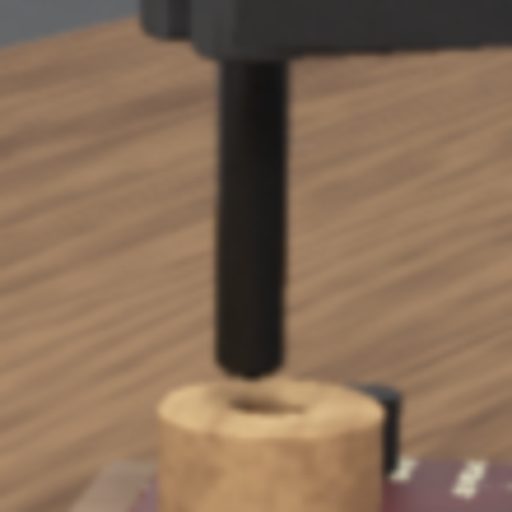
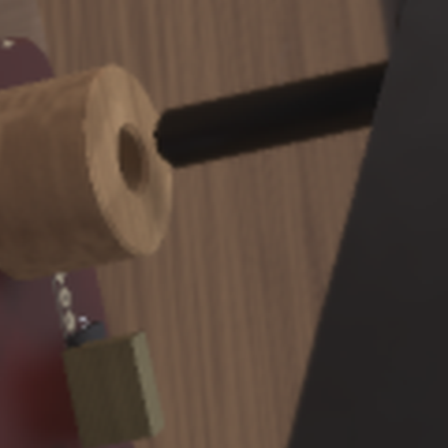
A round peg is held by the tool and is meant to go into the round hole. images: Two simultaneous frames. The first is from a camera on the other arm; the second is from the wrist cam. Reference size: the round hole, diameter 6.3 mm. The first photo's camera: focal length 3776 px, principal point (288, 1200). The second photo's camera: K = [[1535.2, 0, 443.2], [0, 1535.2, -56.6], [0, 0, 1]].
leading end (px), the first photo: (249, 375)
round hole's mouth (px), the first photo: (270, 405)
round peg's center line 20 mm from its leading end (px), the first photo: (253, 130)
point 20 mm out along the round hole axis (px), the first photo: (274, 162)
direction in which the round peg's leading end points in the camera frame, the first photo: [-0.02, 0.90, 0.43]
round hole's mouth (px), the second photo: (133, 159)
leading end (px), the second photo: (162, 141)
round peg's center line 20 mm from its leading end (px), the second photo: (353, 99)
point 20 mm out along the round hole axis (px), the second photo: (325, 117)
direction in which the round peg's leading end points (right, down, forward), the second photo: [-0.96, 0.23, 0.18]
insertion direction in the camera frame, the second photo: [-0.96, 0.23, 0.18]
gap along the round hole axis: 3 mm
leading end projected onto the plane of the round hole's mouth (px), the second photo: (137, 146)
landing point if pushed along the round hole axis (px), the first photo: (249, 407)
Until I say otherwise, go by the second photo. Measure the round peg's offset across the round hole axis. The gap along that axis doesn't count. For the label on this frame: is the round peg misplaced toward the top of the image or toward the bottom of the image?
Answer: Top
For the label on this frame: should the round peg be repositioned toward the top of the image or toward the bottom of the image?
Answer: Bottom
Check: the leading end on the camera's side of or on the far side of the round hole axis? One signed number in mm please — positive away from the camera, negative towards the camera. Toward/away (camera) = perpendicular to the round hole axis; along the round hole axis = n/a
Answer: +2
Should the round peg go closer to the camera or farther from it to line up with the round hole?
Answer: Closer
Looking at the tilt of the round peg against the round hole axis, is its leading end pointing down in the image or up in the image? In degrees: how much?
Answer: 0.0 degrees
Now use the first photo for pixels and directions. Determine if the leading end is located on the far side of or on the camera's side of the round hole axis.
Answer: camera's side
